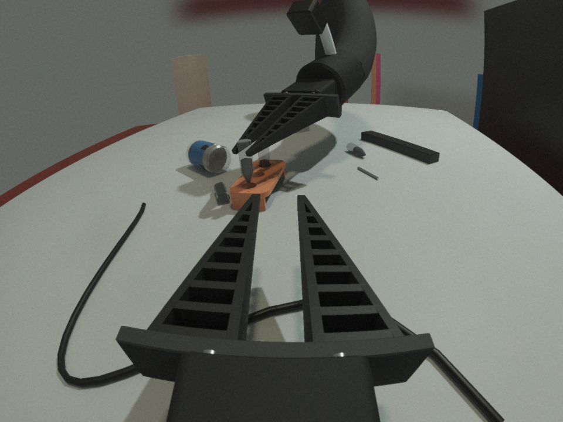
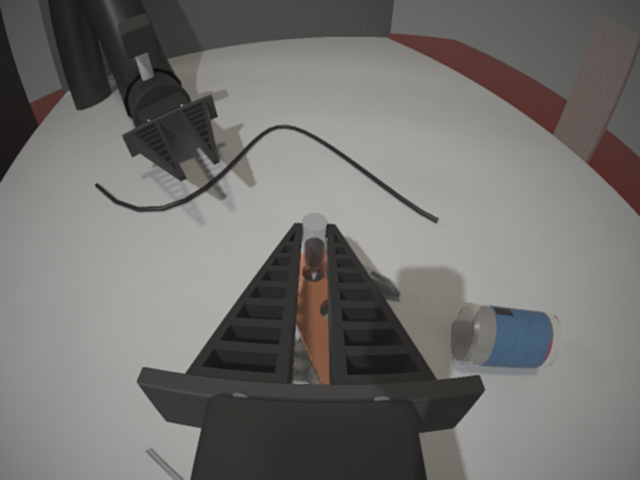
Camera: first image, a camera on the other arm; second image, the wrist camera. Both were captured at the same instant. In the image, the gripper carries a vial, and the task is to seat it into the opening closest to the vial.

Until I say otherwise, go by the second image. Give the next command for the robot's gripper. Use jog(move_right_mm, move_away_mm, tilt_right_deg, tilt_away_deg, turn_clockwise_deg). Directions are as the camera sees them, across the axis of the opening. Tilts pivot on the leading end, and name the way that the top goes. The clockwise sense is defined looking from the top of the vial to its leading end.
jog(0.0, 0.0, 0, 0, 0)
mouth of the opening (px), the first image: [249, 185]
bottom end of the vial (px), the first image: [248, 183]
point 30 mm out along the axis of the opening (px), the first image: [245, 154]
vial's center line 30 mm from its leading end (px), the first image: [245, 151]
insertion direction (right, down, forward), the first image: [0.06, 0.87, 0.48]
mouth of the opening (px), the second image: [313, 272]
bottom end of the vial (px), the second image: [313, 270]
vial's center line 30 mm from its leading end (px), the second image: [314, 235]
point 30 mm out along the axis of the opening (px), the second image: [314, 237]
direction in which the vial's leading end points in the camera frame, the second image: [-0.03, 0.66, 0.75]
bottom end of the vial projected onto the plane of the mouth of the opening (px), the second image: [313, 272]
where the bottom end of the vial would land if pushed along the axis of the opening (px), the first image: [249, 185]

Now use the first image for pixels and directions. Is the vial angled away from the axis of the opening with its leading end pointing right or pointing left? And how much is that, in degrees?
0°
